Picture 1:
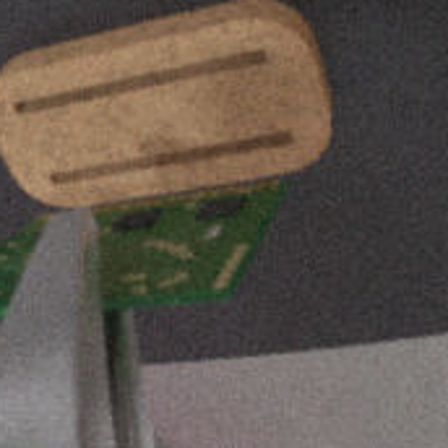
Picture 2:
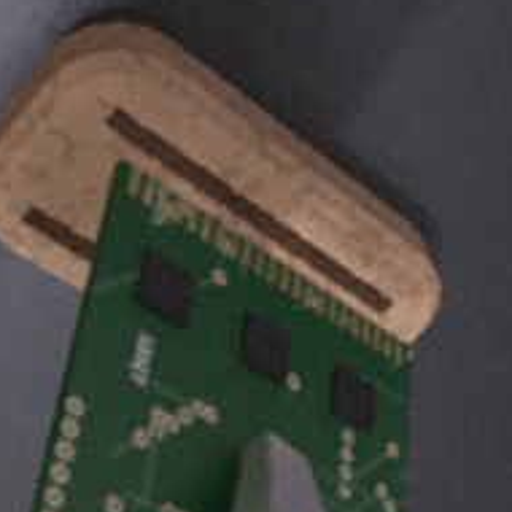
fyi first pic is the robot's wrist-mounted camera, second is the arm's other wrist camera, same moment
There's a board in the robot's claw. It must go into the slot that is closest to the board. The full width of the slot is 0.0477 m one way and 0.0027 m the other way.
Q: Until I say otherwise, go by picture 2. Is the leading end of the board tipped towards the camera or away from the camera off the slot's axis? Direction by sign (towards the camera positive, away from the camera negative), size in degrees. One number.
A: 14
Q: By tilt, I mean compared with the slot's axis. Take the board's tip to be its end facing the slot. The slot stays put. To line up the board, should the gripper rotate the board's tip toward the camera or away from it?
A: Rotate the tip 14° away from the camera.
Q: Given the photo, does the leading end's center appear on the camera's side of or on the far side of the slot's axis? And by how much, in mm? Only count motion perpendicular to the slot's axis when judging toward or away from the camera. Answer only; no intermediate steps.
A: camera's side, 1.0 mm
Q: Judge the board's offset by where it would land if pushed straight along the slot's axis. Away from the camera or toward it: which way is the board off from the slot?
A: toward
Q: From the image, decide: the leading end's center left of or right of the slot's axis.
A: right
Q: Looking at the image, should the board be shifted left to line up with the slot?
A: Yes
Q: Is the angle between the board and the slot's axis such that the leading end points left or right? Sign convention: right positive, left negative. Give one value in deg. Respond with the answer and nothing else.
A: 16
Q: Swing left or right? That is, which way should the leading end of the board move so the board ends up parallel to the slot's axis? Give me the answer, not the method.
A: left
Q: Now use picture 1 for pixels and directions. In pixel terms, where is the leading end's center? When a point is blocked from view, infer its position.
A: (157, 202)
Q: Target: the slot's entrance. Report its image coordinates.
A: (164, 160)
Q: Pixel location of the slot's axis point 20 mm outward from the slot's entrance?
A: (143, 233)
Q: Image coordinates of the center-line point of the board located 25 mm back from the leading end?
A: (104, 256)
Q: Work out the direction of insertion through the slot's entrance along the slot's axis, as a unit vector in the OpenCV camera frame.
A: [0.22, -0.58, 0.78]
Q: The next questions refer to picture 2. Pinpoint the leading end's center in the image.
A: (277, 263)
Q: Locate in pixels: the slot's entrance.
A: (261, 221)
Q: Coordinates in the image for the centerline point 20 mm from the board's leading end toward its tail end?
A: (259, 408)
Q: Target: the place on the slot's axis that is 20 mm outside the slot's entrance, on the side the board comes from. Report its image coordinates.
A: (284, 319)
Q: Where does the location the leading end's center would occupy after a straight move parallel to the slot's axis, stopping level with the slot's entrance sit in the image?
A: (265, 214)
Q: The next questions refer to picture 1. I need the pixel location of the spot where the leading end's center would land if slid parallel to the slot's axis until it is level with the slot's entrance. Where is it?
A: (168, 165)
